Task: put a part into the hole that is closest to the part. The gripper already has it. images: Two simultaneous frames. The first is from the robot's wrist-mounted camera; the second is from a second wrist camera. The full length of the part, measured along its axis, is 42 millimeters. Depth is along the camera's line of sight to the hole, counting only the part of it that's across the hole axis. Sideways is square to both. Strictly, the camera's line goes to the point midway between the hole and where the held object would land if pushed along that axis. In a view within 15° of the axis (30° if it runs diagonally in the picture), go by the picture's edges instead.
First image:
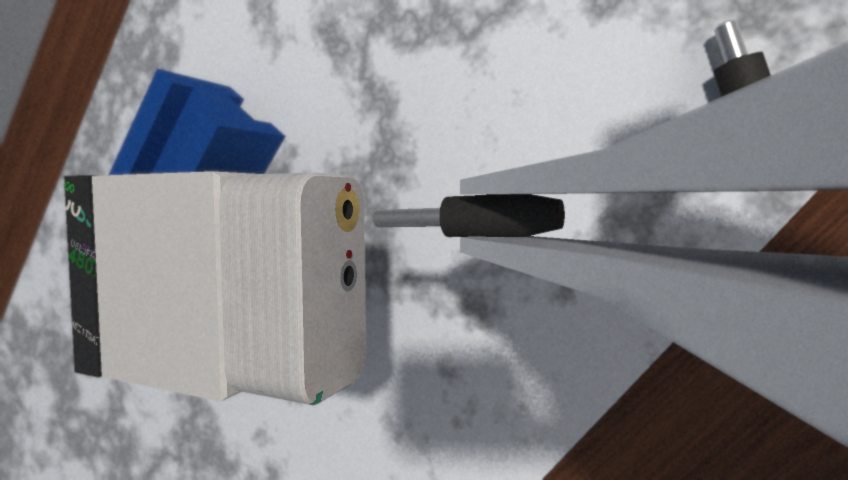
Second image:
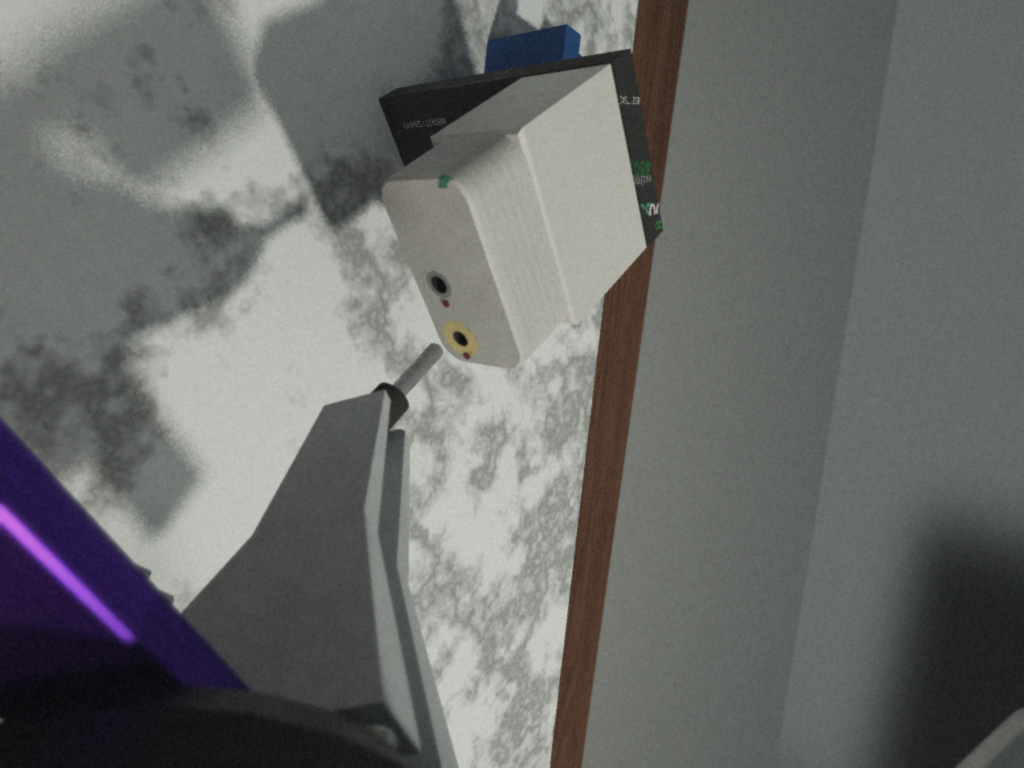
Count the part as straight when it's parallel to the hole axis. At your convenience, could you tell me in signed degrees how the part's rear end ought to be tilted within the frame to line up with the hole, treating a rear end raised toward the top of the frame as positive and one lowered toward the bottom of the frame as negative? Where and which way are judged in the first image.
-2°
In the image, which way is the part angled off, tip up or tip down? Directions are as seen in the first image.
Tip down
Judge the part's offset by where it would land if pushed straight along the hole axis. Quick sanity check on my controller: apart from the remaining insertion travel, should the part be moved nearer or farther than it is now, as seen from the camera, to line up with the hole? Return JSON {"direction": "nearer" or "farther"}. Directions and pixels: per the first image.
{"direction": "nearer"}
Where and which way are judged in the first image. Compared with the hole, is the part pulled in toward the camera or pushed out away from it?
Pushed out
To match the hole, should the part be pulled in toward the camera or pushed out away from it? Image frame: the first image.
Pulled in
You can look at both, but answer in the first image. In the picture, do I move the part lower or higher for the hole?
Move it higher in the picture.
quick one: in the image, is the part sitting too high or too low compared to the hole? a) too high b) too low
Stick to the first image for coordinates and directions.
b
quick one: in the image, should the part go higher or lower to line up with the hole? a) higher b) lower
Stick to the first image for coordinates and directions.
a
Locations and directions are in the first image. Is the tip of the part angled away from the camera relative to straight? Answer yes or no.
yes
